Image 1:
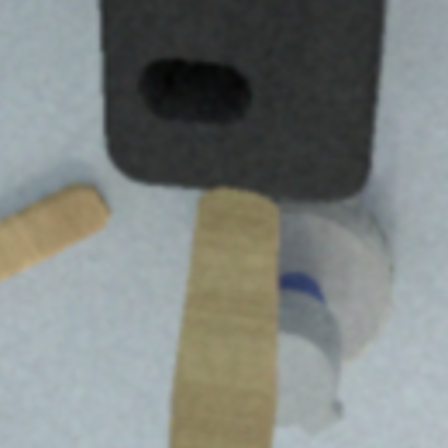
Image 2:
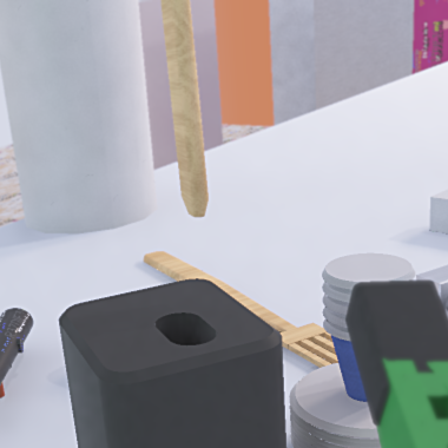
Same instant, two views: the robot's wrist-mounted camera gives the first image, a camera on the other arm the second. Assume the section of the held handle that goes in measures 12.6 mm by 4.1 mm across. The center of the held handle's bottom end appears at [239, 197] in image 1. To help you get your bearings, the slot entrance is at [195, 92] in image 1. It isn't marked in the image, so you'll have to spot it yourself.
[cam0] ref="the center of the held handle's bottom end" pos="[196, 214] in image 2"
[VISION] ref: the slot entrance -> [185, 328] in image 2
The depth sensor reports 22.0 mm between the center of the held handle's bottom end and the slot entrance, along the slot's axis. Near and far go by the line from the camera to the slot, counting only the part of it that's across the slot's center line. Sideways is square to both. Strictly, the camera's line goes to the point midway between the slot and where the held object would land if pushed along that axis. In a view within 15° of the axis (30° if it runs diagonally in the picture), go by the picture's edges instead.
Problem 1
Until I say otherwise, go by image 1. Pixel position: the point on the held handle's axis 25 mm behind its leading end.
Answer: [233, 271]
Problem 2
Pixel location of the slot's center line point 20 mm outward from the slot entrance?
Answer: [174, 132]
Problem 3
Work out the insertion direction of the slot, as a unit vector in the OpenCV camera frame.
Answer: [0.01, -0.54, 0.84]
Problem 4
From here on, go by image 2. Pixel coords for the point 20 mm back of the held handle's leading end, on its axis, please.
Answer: [187, 124]
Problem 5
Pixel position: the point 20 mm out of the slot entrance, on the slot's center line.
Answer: [177, 242]
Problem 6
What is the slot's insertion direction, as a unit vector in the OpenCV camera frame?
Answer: [0.10, 0.91, 0.39]
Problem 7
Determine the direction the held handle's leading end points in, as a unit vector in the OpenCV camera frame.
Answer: [0.12, 0.95, 0.30]
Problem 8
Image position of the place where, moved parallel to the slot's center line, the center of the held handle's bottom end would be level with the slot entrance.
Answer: [203, 304]
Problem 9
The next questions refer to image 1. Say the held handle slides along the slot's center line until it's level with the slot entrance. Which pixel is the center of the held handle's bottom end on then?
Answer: [255, 148]
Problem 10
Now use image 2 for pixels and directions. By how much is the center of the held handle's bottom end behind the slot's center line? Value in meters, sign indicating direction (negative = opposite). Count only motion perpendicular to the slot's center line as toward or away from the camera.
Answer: 0.013
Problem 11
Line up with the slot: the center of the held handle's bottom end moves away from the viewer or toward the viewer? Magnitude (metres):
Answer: 0.013 m toward
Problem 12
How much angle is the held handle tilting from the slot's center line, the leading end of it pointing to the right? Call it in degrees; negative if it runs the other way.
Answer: 1.0
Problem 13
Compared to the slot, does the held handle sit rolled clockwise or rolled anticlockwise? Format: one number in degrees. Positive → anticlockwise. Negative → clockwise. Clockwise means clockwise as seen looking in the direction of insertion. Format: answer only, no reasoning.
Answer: -7.2
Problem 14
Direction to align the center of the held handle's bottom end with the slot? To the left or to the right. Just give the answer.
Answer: left
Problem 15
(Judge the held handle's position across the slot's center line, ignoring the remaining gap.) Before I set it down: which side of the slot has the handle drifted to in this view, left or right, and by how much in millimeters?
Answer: Right, 5 millimeters
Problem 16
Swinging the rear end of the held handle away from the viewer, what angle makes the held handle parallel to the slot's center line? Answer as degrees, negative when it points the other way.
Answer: -5.8
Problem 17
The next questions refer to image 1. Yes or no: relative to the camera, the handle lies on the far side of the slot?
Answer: Yes
